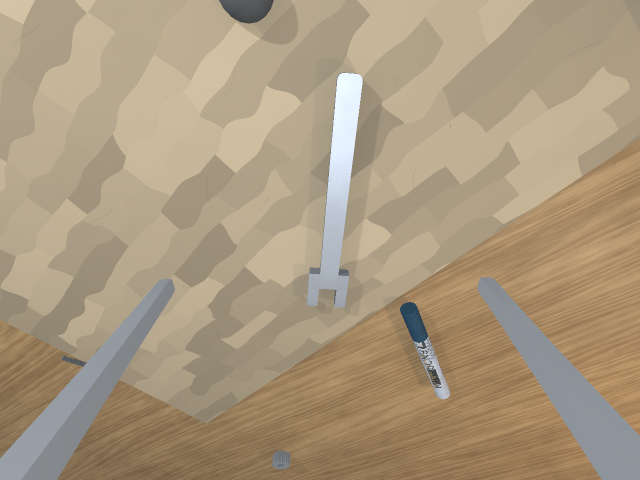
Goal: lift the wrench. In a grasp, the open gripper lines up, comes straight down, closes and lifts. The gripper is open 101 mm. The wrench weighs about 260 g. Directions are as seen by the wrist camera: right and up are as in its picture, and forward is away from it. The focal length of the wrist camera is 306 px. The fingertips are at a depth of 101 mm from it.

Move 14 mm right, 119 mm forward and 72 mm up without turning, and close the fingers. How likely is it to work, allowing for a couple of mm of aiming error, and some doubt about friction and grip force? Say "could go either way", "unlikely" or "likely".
could go either way

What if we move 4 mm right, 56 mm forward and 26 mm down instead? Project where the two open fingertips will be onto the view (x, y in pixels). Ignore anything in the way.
(232, 319) and (429, 318)

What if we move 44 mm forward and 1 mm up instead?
(217, 268) and (430, 267)

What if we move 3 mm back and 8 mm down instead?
(168, 310) and (483, 309)

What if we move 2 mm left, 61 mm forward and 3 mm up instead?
(224, 262) and (415, 261)
